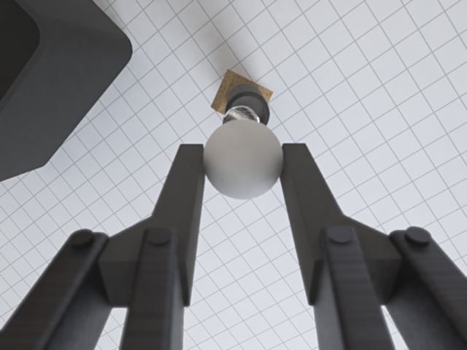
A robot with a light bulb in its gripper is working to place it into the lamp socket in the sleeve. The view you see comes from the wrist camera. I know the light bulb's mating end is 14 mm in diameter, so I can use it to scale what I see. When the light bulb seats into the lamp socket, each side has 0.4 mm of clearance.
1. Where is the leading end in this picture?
(240, 122)
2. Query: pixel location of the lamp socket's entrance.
(247, 114)
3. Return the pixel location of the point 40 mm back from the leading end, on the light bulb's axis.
(244, 177)
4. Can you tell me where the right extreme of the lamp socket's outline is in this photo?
(265, 114)
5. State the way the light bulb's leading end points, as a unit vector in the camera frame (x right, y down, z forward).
[-0.01, -0.52, 0.86]
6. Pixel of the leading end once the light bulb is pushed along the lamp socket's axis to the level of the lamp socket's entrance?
(240, 117)
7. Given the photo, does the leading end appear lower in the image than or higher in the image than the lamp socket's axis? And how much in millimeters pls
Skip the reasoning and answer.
Lower, 1.2 mm
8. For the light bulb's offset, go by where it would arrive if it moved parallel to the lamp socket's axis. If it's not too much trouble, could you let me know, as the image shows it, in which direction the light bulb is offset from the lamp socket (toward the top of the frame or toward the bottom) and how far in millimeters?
Toward the bottom of the frame, 1.2 mm
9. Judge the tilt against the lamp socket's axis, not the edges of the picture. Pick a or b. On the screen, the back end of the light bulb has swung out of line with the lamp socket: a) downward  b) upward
a
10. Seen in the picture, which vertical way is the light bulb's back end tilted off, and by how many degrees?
Down, 12°
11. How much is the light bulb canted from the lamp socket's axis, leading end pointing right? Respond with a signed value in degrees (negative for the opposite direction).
-1
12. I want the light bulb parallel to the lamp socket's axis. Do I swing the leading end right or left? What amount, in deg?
Right, 1°
